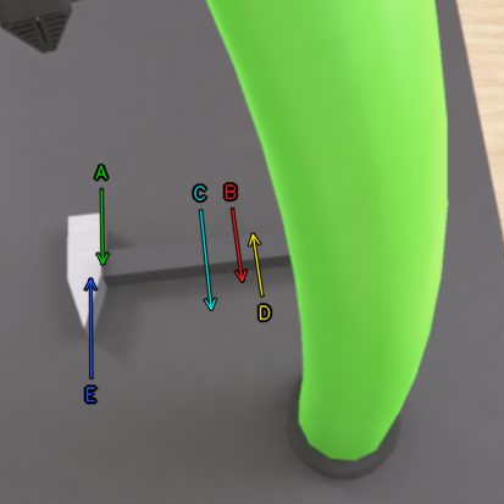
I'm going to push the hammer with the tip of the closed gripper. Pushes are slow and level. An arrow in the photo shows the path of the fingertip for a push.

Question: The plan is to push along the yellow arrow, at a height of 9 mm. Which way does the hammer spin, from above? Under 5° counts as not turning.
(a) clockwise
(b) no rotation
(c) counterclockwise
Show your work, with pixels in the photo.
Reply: The push goes from (262, 295) to (253, 234).
In the photo, it goes mostly up.
The center of mass is at (102, 264).
The push's line passes right of the center of mass.
Pushing up, right of the center of mass, turns it counterclockwise.
Answer: c
